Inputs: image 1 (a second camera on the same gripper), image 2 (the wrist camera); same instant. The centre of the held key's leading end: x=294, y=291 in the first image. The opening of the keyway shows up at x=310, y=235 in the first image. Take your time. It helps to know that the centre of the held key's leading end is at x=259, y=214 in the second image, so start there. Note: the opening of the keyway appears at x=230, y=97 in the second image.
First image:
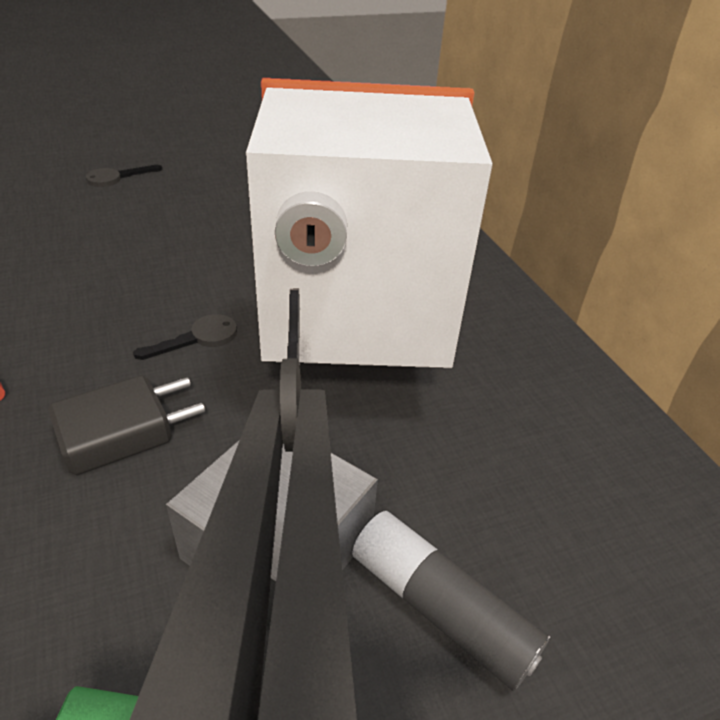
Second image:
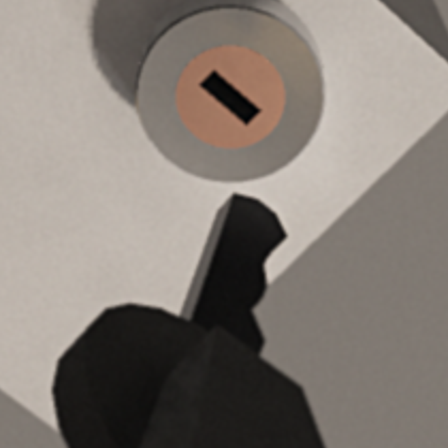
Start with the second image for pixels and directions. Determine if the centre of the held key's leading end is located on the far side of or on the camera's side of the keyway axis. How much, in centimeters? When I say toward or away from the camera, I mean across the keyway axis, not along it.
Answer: 0.04 cm to the camera's side
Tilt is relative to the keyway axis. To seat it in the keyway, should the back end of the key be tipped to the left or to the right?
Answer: right
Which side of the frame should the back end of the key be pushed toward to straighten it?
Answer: Right
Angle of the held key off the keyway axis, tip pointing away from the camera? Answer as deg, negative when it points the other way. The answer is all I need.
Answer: 2
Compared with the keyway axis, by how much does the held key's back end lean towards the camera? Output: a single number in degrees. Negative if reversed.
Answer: 2
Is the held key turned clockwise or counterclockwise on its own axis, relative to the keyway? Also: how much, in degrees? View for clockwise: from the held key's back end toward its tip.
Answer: 3° counterclockwise
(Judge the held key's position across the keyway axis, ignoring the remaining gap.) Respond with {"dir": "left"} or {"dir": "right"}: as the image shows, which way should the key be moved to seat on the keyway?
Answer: {"dir": "left"}
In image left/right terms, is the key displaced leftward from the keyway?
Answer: No
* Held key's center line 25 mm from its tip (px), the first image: x=293, y=352
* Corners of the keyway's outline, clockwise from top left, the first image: x=306, y=224, x=315, y=224, x=315, y=246, x=306, y=246
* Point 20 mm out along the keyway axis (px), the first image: x=307, y=267
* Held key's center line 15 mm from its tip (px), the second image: x=241, y=276
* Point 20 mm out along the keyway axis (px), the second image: x=227, y=157
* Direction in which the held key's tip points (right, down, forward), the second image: [0.12, -0.33, 0.94]
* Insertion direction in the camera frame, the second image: [0.00, -0.36, 0.93]
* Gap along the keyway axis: 3.64 cm
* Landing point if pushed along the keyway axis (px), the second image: x=257, y=95
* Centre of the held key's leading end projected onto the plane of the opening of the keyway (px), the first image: x=302, y=229
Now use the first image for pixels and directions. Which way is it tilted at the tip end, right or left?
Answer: left
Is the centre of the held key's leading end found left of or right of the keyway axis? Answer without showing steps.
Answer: Left
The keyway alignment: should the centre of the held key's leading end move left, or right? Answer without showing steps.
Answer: Right
